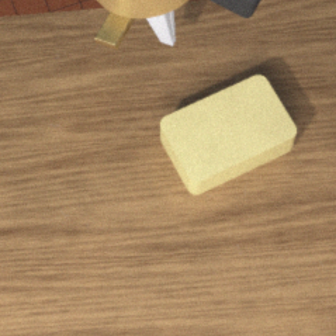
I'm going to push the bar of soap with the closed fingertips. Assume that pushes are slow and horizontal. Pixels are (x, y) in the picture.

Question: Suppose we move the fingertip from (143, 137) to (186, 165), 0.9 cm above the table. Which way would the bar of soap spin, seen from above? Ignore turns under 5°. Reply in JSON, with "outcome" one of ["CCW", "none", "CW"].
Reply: {"outcome": "CCW"}
